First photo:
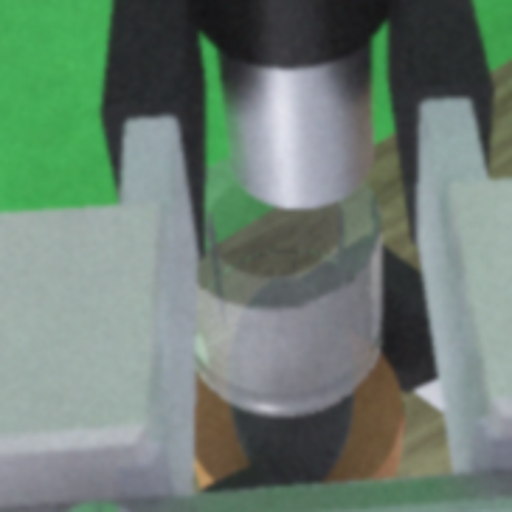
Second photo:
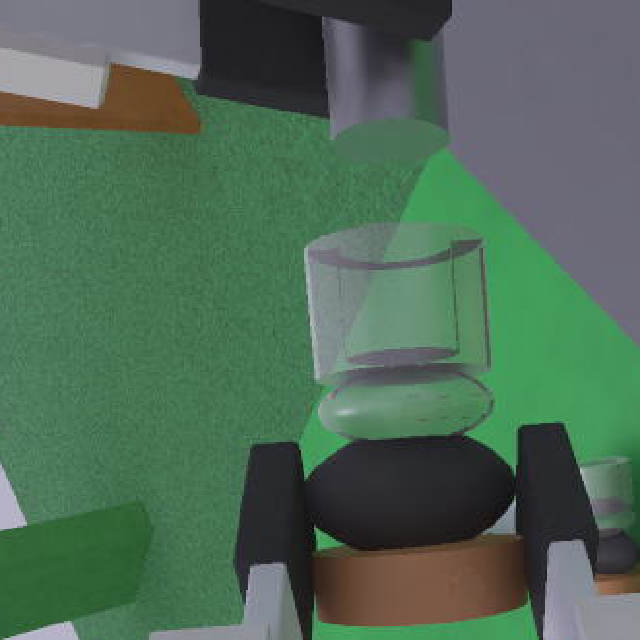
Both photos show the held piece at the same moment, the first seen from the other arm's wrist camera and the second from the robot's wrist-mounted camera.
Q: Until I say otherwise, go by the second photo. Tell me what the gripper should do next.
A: Move the held piece 0.7 mm right and 4.6 mm toward the camera. Then guide it straight on.
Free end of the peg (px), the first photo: (302, 154)
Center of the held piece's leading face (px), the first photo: (275, 222)
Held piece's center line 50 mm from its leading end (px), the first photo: (293, 405)
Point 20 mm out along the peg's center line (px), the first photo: (308, 247)
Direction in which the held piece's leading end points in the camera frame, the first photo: [-0.02, -0.67, -0.74]
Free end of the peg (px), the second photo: (390, 143)
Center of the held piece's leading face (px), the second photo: (394, 247)
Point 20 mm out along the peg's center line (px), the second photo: (399, 269)
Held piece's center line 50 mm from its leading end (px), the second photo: (417, 538)
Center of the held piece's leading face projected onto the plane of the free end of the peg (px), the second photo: (387, 153)
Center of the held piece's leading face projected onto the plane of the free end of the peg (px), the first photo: (268, 149)
